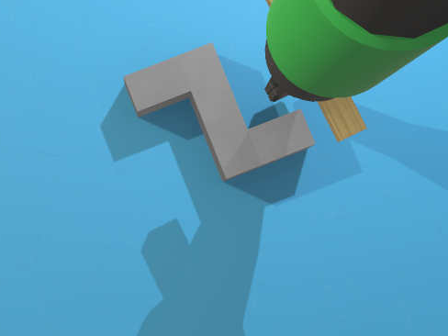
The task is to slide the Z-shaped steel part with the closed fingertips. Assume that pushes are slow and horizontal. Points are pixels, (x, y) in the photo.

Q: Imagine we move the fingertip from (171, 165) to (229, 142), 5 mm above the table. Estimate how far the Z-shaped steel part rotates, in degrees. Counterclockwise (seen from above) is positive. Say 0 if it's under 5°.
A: 23
